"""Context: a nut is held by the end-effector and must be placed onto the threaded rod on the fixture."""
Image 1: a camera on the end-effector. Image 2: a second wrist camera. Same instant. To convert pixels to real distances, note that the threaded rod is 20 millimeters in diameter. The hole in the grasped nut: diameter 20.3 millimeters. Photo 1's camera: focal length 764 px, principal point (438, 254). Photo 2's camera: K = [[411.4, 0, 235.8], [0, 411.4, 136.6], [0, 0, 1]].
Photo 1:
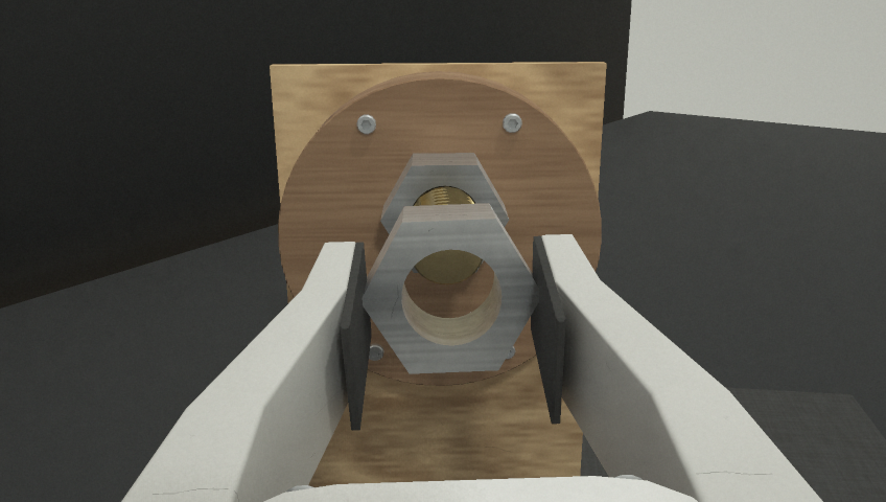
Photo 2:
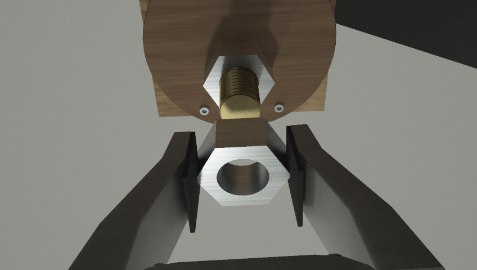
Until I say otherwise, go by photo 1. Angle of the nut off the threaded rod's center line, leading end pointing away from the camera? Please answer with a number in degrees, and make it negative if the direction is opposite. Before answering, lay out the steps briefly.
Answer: If it were straight, the nut would be seen about 21° from end-on
It's seen about 16° from end-on
Its rear end leans 21 - 16 = 5° toward the camera, so its leading end points away from the camera
So: 5
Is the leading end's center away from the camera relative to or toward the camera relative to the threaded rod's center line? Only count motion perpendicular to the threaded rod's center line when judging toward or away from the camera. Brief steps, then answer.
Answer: Photo 1: leading end at (448, 275), threaded rod at (446, 250)
Photo 2: leading end at (242, 148), threaded rod at (240, 112)
Let g be the gap along the axis, d the offset away from photo 1's camera, and s the offset to the right in photo 1
s ≈ 0.1 mm
In photo 1 it looks 5.5 mm out along the axis: 0.33 g + 0.95 d = 5.5
In photo 2 it looks 14.9 mm out along the axis: 0.53 g - 0.85 d + 0.04 s = 14.9
Solving: g = 24.0 mm, d = -2.6 mm
So: toward
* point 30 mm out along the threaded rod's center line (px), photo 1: (449, 295)
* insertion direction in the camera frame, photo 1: [-0.01, -0.33, 0.94]
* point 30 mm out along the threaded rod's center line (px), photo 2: (242, 152)
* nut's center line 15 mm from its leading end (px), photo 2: (242, 174)
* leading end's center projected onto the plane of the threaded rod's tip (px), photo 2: (240, 116)
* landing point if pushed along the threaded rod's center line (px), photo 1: (446, 241)
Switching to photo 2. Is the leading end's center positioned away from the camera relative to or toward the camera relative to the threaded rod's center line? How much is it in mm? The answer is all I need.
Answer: away, 2.5 mm
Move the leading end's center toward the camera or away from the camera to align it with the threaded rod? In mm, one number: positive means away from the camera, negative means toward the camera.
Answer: -2.5
